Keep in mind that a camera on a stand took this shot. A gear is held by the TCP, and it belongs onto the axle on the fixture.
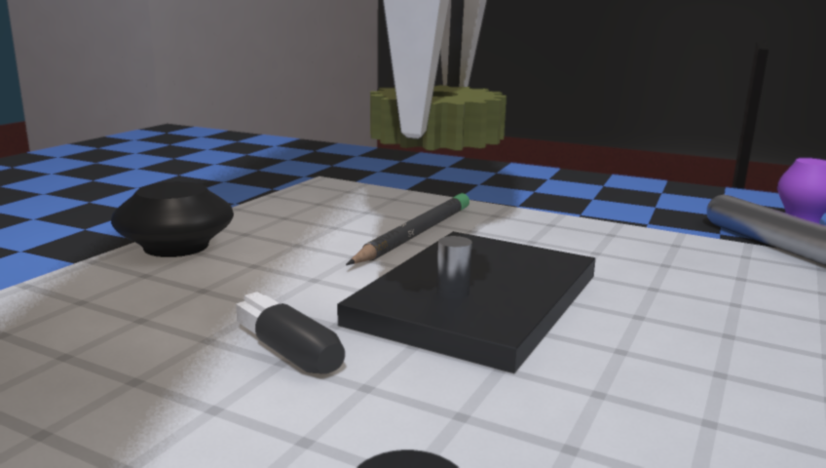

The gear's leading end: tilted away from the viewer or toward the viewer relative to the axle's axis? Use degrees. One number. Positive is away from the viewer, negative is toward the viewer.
0
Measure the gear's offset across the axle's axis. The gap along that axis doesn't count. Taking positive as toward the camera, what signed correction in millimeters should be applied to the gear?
-14.6 mm
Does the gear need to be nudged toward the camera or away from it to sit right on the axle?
Away from it
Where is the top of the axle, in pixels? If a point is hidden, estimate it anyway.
(455, 241)
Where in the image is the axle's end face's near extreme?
(455, 247)
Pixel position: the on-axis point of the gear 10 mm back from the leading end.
(437, 104)
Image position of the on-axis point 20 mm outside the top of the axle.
(457, 186)
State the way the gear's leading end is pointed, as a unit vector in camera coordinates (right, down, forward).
[-0.02, 0.95, 0.32]
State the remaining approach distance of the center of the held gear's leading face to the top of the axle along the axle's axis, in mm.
39.9 mm
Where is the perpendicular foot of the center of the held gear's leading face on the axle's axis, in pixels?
(460, 128)
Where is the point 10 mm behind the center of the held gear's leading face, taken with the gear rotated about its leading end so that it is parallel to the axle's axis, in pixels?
(437, 104)
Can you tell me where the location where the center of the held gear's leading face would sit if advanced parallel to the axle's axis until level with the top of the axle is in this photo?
(432, 254)
